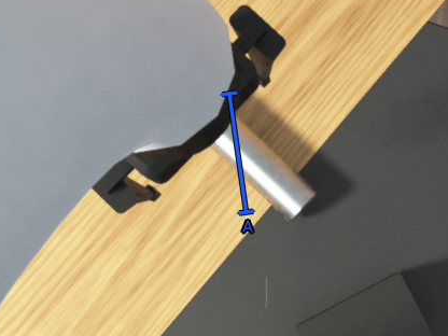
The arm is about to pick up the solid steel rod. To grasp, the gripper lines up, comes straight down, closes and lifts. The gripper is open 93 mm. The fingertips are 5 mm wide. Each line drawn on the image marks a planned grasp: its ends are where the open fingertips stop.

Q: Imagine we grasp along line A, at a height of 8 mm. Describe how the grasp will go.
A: It swings in the fingers, since they grip too far from its center of mass.
